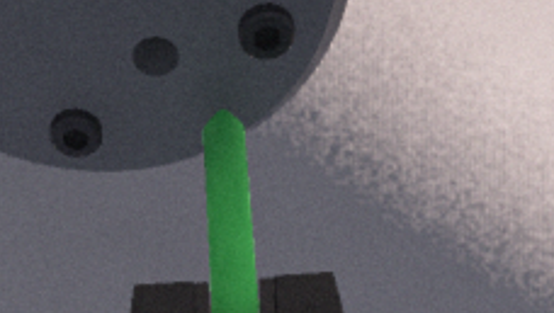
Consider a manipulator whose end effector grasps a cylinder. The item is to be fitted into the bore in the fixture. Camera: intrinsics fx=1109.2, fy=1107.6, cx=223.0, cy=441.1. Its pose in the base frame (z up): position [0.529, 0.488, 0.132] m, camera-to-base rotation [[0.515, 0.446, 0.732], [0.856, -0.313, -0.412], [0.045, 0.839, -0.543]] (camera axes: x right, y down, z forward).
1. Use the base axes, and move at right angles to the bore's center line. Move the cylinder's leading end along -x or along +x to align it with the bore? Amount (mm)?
-x, 10.1 mm
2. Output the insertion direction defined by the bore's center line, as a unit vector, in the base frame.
[0.00, 0.00, -1.00]
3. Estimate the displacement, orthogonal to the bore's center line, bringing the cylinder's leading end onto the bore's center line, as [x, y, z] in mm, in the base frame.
[-10.1, -1.9, 0.0]
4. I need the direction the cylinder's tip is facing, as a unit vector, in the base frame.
[0.00, 0.00, -1.00]
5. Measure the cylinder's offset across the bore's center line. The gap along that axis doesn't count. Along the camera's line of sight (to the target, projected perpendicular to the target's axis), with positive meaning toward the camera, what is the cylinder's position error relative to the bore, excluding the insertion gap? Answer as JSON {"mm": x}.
{"mm": -7.7}
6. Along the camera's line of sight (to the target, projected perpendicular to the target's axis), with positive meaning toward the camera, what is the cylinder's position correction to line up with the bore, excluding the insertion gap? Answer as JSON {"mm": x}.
{"mm": 7.7}
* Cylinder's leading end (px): (222, 115)
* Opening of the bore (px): (155, 56)
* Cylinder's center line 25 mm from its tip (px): (234, 294)
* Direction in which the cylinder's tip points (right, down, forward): [-0.04, -0.84, 0.54]
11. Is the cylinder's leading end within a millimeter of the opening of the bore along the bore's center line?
Yes
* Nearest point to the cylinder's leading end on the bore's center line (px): (155, 57)
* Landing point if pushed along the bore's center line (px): (222, 114)
